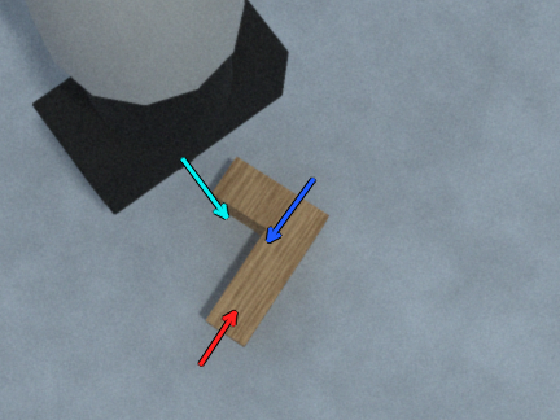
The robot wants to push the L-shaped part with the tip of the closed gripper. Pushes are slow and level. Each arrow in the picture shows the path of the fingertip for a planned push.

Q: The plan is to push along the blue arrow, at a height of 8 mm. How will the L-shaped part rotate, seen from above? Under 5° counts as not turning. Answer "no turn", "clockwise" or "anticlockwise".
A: no turn
